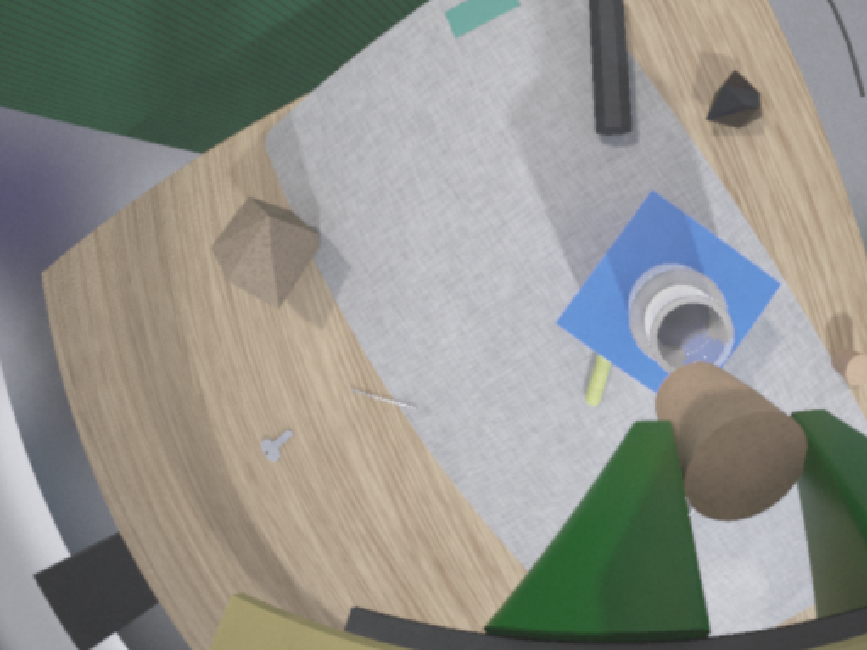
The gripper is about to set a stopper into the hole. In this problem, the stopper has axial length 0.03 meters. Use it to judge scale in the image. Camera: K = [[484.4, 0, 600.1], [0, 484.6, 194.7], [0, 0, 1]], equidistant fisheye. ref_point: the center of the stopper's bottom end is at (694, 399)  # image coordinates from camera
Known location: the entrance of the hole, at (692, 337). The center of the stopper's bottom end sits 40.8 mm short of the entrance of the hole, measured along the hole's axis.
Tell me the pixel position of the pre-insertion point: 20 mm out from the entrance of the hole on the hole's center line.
(702, 353)
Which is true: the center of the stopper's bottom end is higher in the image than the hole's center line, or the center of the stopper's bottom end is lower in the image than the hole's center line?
lower
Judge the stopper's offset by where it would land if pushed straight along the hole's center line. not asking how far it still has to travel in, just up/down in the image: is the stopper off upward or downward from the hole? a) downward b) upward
a
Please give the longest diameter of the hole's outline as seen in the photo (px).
71
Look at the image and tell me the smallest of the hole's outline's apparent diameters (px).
67
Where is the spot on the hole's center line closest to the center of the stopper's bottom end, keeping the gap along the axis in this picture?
(717, 374)
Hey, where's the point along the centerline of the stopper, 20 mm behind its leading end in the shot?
(727, 441)
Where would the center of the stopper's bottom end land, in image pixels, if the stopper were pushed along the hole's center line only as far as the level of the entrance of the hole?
(676, 356)
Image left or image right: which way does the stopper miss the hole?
Image left
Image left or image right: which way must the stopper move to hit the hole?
Image right
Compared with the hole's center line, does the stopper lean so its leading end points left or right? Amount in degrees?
10° left
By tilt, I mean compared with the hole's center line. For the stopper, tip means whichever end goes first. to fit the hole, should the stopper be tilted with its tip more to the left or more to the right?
right
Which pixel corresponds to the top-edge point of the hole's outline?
(692, 302)
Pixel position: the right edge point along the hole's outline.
(727, 336)
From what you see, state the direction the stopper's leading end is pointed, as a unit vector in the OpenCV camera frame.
[-0.13, -0.02, 0.99]
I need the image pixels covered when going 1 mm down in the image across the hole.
3.2
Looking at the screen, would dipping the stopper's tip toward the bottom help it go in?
Yes
